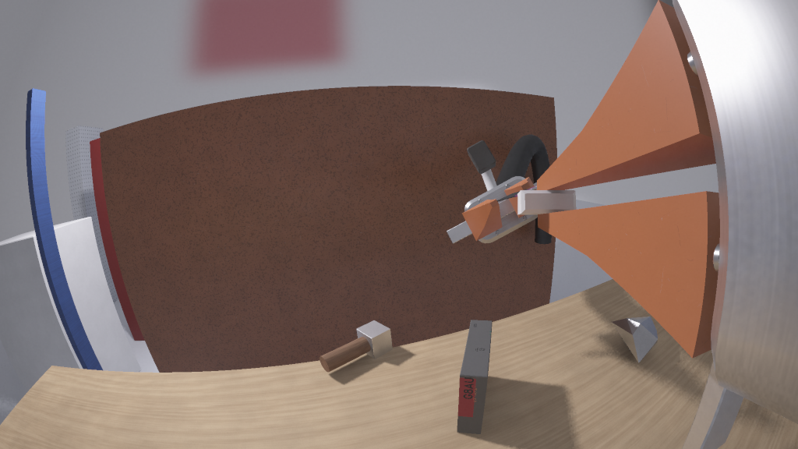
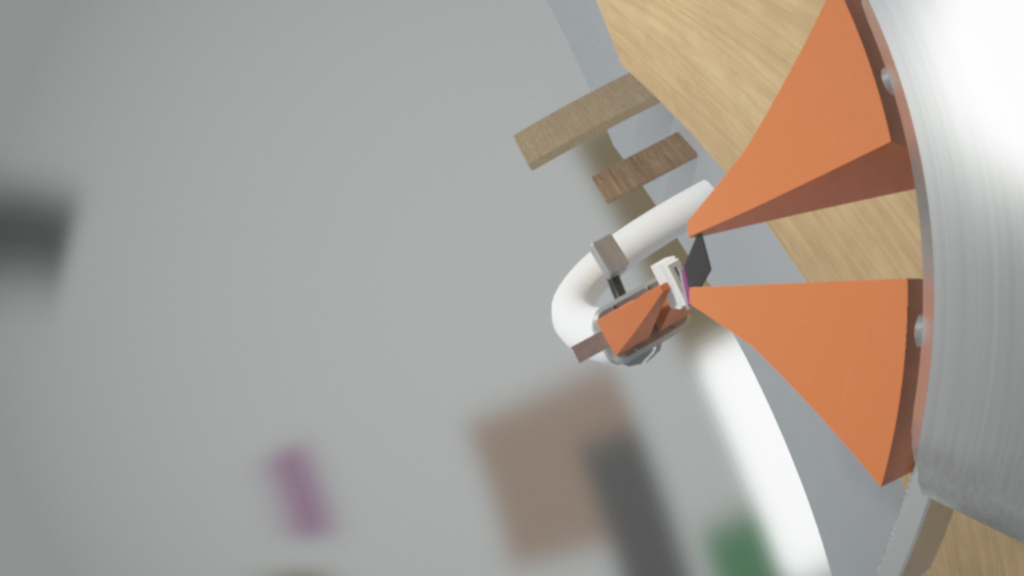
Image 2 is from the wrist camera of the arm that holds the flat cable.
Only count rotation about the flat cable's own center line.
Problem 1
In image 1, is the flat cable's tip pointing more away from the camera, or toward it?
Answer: Toward
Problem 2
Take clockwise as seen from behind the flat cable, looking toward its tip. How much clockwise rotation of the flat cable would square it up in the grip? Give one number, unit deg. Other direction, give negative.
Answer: +5.7
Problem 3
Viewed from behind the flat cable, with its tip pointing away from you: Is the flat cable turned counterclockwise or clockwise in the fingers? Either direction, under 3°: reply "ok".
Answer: Counterclockwise
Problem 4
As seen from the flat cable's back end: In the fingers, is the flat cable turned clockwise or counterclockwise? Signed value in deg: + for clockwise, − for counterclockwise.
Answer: -5.7
